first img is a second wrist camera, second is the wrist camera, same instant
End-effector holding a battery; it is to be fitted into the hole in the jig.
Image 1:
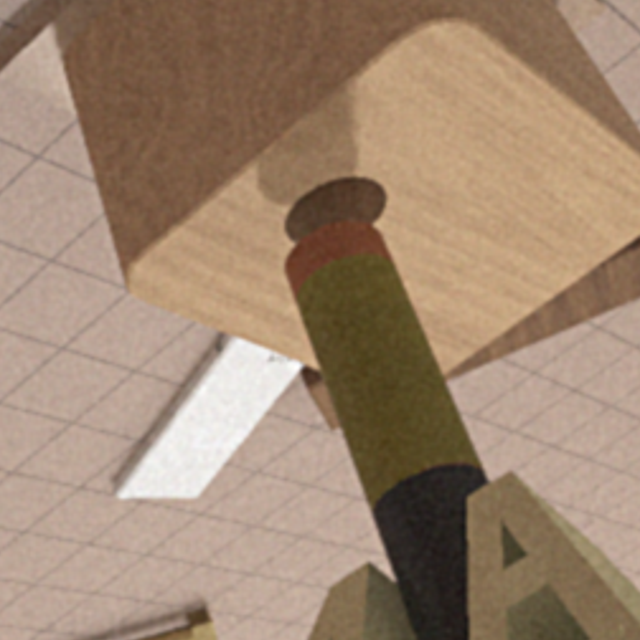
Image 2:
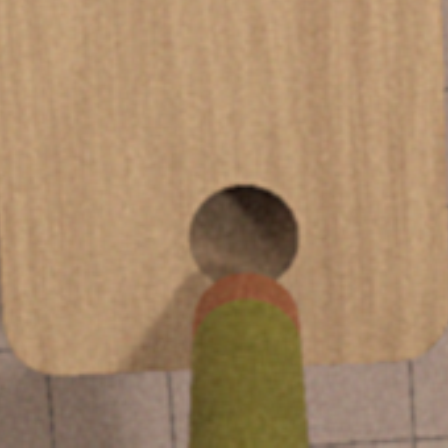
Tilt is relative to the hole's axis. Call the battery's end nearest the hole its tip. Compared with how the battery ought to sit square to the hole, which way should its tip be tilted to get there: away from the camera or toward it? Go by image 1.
Toward it

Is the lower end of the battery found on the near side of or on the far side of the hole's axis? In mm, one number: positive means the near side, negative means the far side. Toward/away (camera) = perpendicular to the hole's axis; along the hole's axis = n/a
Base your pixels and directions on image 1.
4.1

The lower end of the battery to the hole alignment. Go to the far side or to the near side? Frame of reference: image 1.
Far side

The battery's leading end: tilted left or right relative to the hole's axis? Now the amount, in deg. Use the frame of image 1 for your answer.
Right, 1°

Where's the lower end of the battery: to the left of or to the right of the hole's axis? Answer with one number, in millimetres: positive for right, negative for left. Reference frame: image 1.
-1.9

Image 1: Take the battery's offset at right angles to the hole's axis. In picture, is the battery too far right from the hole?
No
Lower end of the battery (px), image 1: (333, 253)
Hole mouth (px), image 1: (336, 213)
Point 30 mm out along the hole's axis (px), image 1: (443, 458)
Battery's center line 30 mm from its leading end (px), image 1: (438, 519)
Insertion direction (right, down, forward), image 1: [-0.29, -0.70, 0.65]
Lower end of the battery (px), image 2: (246, 319)
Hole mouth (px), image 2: (244, 237)
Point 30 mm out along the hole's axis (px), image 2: (247, 425)
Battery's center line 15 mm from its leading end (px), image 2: (248, 425)
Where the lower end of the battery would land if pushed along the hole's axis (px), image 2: (245, 279)
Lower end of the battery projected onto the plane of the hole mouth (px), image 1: (310, 199)

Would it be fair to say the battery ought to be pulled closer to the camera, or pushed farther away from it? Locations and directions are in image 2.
pulled
